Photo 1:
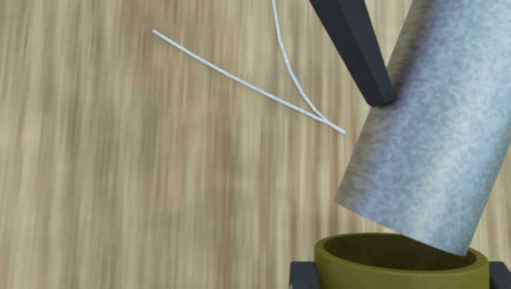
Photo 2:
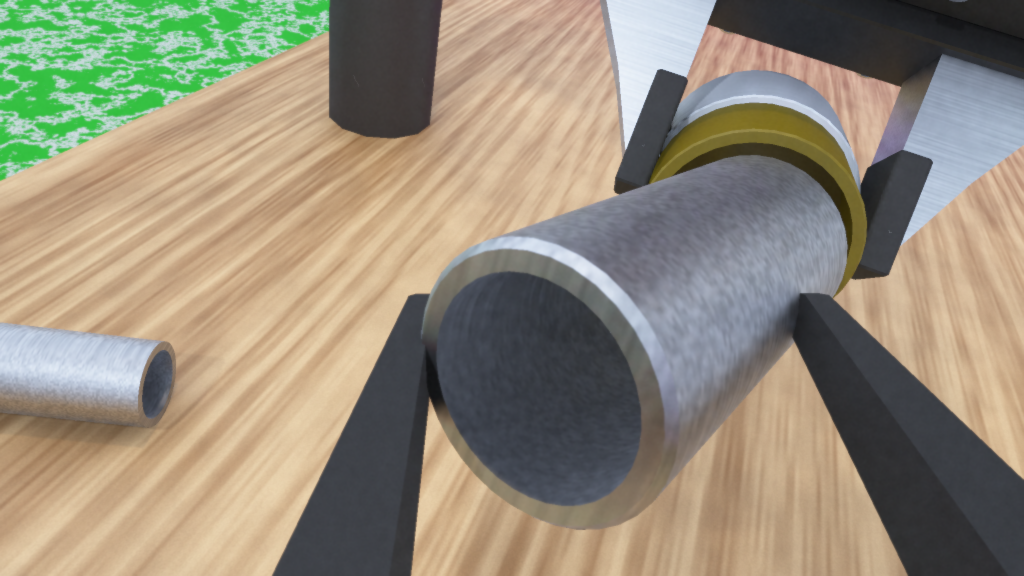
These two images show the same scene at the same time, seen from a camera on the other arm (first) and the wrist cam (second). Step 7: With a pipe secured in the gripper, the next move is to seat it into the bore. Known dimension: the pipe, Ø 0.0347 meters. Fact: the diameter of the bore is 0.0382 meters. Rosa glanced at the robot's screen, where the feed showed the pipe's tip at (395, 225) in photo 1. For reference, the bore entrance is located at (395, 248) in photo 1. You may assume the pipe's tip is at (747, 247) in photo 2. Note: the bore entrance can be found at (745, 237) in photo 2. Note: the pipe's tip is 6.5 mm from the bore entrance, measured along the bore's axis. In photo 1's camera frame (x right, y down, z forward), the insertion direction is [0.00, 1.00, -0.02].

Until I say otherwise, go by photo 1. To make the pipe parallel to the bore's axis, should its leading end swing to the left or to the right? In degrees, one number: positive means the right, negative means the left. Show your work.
Leading end at (395, 225)
50 mm back along its center line: (465, 50)
If it were straight, that would be at (394, 39)
The difference has a component of 72.7 px to the right
At about 4.12 px/mm, that's 72.7 / 4.12 = 17.6 mm
Its rear end leans asin(17.6 / 50) = 21° that way, so its leading end points to the left
Answer: +21
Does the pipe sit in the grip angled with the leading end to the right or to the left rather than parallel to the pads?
Left
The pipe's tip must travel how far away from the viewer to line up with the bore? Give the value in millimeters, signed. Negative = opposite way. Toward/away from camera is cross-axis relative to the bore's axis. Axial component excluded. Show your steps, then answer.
Photo 1: leading end at (395, 225), bore at (395, 248)
Photo 2: leading end at (747, 247), bore at (745, 237)
Let g be the gap along the axis, d the offset away from photo 1's camera, and s the offset to the right in photo 1
s ≈ 0.2 mm
In photo 1 it looks 6.1 mm out along the axis: 0.97 g + 0.23 d = 6.1
In photo 2 it looks 0.4 mm across the axis (right is positive): -0.68 d - 0.73 s = 0.4
Solving: g = 6.5 mm, d = -0.8 mm
Answer: +0.8
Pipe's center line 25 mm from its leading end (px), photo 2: (694, 282)
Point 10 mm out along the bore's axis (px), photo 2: (745, 258)
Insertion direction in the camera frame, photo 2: [0.29, -0.46, 0.84]
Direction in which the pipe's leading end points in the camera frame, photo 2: [0.60, -0.27, 0.75]
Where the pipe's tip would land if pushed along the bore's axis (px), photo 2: (747, 234)
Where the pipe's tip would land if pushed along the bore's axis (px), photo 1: (395, 249)
